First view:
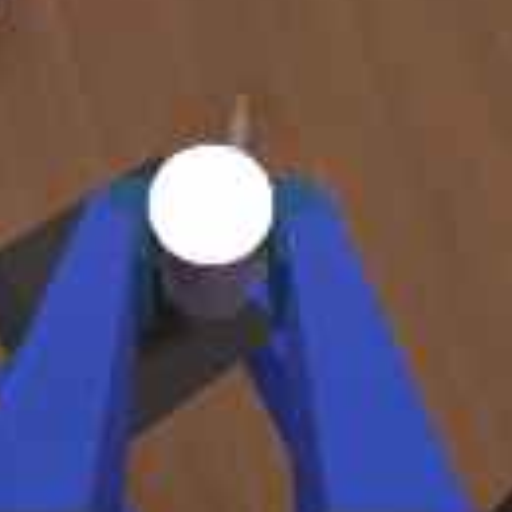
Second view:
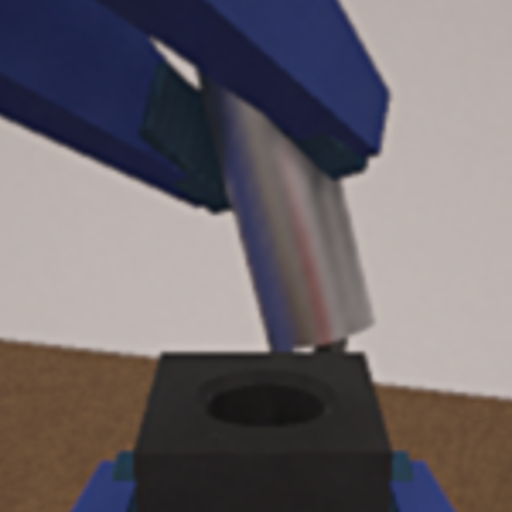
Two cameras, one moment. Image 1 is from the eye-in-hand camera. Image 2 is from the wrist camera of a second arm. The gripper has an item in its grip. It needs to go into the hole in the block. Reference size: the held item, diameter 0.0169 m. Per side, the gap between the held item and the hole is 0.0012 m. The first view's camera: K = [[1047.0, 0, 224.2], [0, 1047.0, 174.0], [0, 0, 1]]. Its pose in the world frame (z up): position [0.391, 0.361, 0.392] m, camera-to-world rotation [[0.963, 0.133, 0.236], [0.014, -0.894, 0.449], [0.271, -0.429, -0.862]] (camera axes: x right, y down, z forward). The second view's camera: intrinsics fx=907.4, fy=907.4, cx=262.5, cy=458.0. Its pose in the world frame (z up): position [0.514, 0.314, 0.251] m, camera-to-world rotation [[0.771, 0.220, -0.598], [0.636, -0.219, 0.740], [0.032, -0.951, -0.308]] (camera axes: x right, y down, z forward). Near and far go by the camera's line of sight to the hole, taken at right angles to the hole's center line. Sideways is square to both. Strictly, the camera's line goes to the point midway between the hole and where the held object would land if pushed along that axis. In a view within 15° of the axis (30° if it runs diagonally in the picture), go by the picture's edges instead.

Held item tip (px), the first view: [210, 271]
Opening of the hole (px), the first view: [144, 295]
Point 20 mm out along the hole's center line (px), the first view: [177, 274]
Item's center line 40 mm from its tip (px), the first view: [211, 207]
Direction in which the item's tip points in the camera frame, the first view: [-0.01, 0.31, 0.95]
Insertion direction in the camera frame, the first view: [-0.34, 0.28, 0.90]
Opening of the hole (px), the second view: [265, 396]
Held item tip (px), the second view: [321, 335]
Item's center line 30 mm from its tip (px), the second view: [271, 136]
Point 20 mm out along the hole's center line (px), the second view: [265, 275]
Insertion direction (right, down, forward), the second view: [0.00, 0.89, 0.46]
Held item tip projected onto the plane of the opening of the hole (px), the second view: [319, 403]
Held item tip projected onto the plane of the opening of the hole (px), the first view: [190, 283]

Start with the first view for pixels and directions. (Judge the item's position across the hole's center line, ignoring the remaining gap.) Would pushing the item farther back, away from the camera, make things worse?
Yes

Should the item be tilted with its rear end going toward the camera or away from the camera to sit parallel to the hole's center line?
Away

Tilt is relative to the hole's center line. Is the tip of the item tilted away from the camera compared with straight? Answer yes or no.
yes
